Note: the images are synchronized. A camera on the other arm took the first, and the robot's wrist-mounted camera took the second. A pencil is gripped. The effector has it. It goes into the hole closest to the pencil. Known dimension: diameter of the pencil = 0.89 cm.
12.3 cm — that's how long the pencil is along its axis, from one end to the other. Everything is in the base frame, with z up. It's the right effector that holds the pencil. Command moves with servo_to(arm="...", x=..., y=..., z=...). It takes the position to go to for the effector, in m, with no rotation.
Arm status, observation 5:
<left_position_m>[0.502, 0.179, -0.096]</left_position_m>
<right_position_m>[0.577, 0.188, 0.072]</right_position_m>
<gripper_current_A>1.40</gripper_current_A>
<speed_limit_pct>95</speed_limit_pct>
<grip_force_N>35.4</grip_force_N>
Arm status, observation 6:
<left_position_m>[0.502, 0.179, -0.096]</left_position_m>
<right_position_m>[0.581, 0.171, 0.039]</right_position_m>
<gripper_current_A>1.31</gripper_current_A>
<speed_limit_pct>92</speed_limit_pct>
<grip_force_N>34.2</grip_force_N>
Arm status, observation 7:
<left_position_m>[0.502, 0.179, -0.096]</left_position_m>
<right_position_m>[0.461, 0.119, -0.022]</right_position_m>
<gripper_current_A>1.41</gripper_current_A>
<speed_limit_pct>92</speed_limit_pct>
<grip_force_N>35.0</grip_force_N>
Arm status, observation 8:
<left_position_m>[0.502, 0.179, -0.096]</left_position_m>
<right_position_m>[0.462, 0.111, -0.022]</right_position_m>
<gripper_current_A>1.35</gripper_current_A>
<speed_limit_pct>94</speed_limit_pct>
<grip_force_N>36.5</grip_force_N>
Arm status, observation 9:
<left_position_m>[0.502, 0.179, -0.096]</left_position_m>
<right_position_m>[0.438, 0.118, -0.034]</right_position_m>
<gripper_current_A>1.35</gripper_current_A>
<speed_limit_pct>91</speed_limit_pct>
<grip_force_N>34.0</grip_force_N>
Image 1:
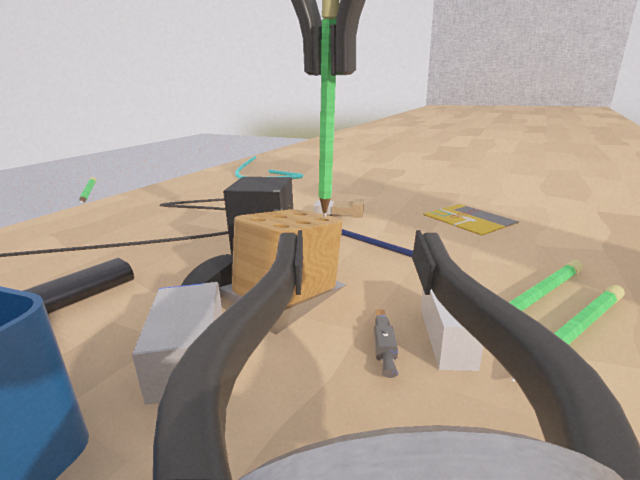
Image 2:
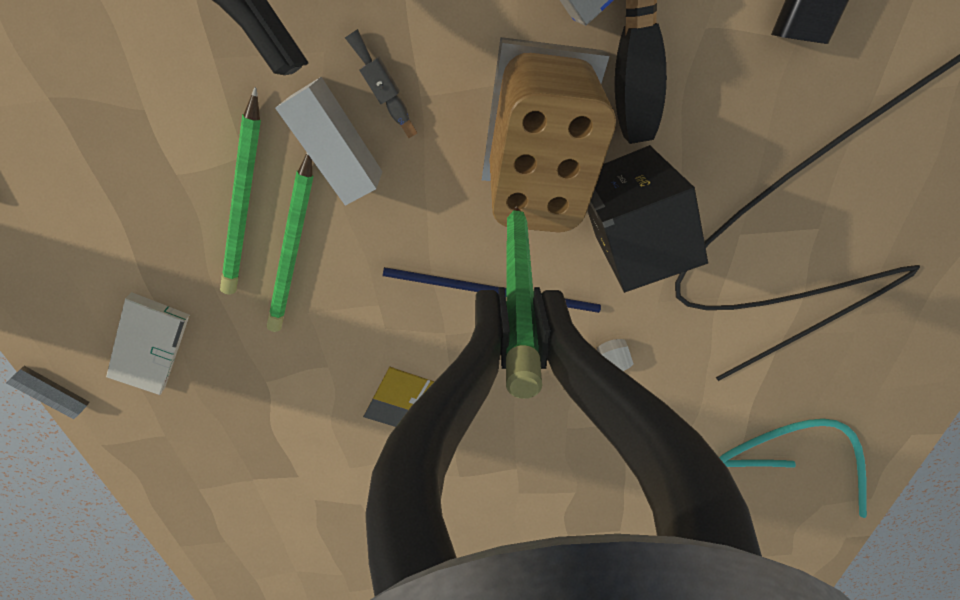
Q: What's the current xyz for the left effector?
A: [0.502, 0.179, -0.096]
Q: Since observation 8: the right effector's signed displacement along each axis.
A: [-0.024, 0.007, -0.012]
